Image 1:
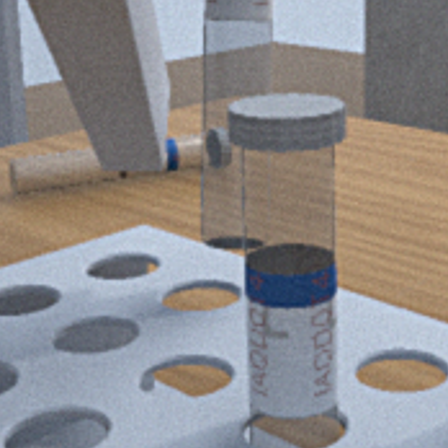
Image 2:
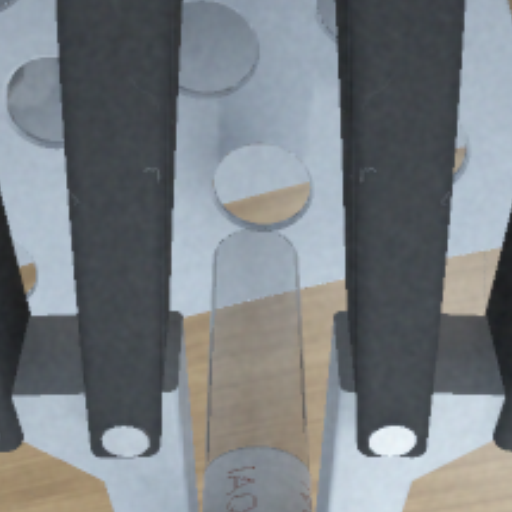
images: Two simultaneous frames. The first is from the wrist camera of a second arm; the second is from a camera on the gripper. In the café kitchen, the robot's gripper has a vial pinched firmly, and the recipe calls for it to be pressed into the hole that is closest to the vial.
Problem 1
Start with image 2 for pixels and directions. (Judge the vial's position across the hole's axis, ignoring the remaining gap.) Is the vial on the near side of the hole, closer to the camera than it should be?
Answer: No
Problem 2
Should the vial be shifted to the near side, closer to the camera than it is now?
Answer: Yes
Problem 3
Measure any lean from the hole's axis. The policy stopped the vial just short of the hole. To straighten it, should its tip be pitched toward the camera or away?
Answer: Its tip should be pitched away from the camera.
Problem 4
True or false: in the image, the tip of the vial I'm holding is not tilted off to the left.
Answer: False
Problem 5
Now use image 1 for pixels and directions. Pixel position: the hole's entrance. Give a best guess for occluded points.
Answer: (200, 294)
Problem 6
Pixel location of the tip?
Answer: (234, 243)
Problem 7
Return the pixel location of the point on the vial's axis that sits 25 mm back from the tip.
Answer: (236, 132)
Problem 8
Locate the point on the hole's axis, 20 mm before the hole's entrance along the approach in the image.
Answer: (197, 208)
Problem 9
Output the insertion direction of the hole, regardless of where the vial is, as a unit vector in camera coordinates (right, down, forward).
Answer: [0.02, 0.98, 0.22]
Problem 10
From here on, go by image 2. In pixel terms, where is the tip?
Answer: (255, 258)
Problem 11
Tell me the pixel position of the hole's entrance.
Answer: (261, 188)
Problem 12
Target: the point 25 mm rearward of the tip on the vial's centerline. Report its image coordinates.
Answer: (256, 357)
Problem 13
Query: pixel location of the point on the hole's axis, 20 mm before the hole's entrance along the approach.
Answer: (251, 246)
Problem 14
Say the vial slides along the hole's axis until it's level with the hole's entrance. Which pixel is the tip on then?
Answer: (260, 227)
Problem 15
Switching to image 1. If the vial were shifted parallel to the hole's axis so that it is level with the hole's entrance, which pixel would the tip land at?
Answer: (235, 288)
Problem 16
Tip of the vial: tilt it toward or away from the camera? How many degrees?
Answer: Away, 7°
